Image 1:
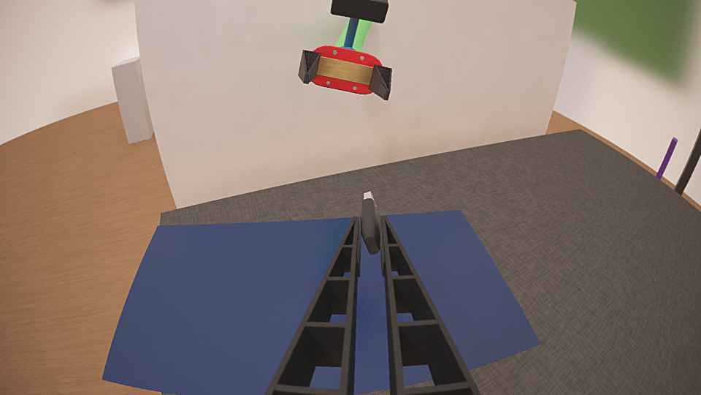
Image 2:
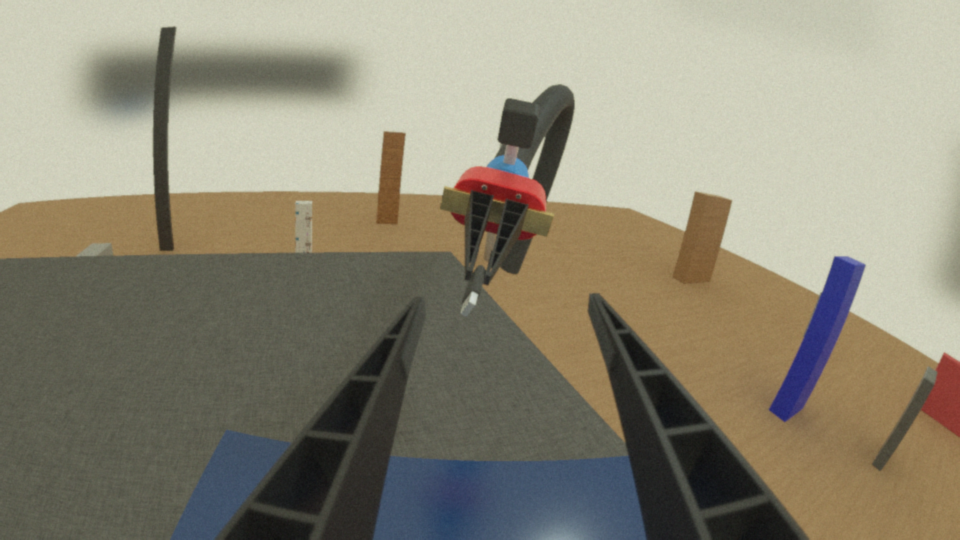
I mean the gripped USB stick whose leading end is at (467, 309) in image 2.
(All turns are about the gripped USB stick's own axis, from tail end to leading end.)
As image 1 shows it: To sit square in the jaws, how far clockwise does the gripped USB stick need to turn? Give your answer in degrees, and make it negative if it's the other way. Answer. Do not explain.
18.5
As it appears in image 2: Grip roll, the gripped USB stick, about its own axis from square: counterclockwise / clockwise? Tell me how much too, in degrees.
Clockwise, 18.5°
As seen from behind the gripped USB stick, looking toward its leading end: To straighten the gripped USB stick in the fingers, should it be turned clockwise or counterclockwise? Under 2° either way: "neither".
Clockwise
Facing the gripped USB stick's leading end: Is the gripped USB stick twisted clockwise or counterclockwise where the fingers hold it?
Clockwise
